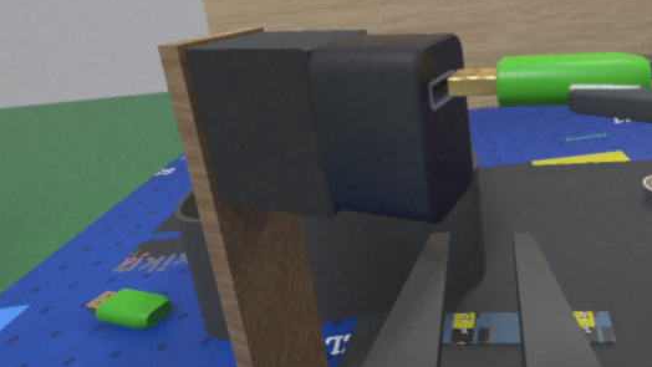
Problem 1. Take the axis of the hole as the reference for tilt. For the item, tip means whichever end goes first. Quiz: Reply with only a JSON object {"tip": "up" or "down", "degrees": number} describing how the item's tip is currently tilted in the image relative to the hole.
{"tip": "down", "degrees": 3}

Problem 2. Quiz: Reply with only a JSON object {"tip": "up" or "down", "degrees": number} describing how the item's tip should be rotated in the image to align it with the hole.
{"tip": "up", "degrees": 3}

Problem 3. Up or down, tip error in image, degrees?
Down 3°

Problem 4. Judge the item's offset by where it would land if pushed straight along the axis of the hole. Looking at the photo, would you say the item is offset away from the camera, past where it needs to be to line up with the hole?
No

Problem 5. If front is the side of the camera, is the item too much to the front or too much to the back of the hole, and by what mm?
Too much to the front, 2.8 mm.

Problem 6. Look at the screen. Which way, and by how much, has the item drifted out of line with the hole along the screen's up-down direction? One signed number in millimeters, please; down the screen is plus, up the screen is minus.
-1.8 mm

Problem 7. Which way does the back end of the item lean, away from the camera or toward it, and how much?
Away from the camera, 11 degrees.

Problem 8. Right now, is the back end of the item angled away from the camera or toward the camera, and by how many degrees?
Away from the camera, 11 degrees
